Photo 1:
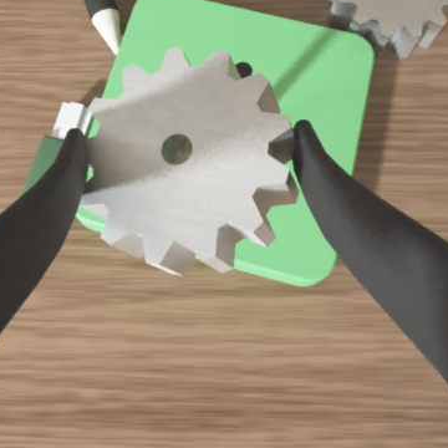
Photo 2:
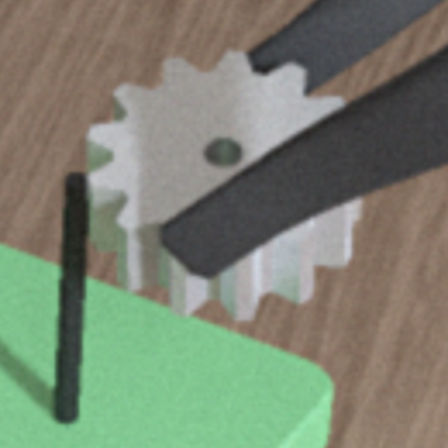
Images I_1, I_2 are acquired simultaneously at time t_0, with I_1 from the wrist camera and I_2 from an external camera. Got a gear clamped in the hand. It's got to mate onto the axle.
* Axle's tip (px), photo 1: (242, 70)
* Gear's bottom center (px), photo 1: (198, 172)
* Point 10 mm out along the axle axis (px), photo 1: (245, 52)
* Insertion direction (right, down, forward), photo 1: [0.02, 0.35, 0.94]
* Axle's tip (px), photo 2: (77, 179)
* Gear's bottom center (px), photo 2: (223, 215)
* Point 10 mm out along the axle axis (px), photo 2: (80, 135)
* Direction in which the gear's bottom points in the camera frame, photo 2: [0.12, 0.61, 0.78]
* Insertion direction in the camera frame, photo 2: [0.03, 0.79, 0.61]
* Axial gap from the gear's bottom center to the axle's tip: 7 mm
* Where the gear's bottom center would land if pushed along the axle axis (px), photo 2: (220, 245)
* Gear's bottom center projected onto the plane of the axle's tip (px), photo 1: (198, 180)

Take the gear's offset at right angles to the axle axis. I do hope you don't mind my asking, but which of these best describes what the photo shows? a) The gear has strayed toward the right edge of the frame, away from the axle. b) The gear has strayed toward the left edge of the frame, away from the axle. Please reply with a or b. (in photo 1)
b

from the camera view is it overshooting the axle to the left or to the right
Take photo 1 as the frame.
to the left

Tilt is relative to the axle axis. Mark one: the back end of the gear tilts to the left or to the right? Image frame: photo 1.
left

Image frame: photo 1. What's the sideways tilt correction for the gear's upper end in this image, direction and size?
Right, 15°

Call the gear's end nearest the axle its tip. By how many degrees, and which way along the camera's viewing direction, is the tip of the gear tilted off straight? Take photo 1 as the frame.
2° away from the camera

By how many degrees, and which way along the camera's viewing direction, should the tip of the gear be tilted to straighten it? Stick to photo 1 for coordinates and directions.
2° toward the camera

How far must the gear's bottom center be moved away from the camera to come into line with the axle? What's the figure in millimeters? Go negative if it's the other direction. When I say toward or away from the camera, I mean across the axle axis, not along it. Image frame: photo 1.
31
